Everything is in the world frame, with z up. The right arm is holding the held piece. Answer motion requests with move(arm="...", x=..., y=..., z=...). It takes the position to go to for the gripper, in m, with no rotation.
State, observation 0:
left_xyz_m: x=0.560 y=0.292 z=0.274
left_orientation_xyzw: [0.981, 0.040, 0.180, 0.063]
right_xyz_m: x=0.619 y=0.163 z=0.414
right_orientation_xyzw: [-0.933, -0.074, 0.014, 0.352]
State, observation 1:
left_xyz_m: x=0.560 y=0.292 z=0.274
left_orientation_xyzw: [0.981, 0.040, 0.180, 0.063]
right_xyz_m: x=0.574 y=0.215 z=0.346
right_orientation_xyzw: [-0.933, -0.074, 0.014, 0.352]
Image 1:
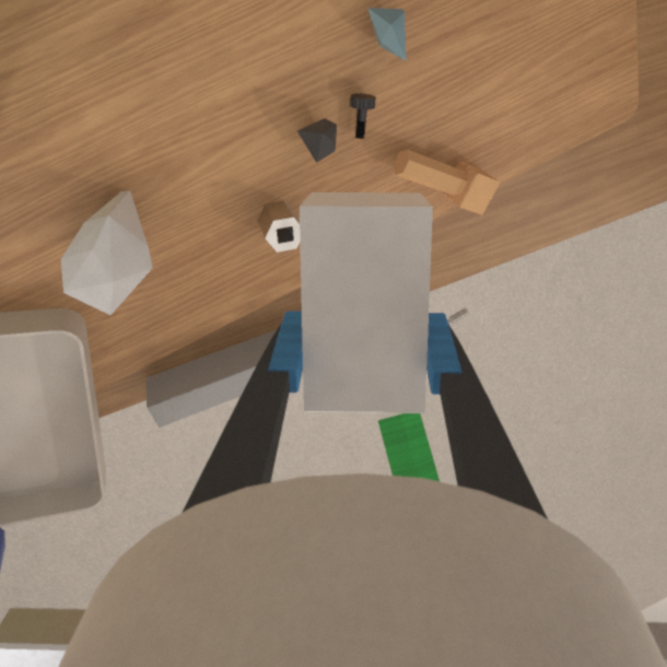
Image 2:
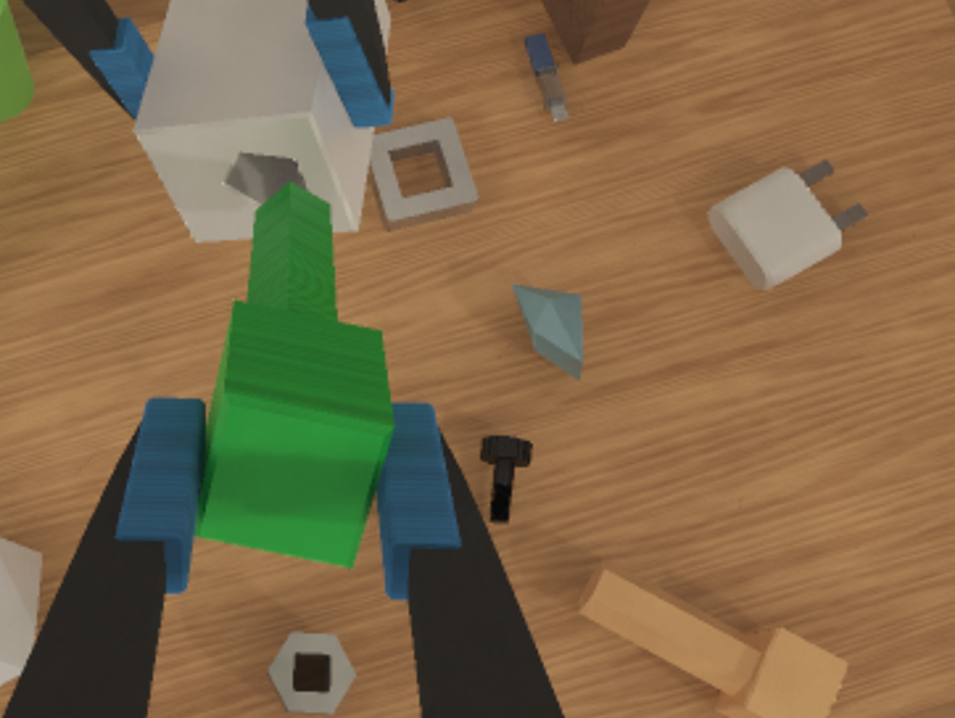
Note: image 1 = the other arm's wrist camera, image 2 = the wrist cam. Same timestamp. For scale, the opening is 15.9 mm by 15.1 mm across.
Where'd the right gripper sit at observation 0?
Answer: x=0.619 y=0.163 z=0.414
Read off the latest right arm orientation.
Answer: [-0.933, -0.074, 0.014, 0.352]
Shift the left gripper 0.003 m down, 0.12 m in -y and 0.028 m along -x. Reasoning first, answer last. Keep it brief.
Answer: Now at x=0.560 y=0.292 z=0.274
Move by x=-0.028 y=-0.120 z=-0.003
x: 0.560 - 0.028 = 0.532
y: 0.292 - 0.120 = 0.172
z: 0.274 - 0.003 = 0.271
Answer: move(arm="left", x=0.532, y=0.172, z=0.271)
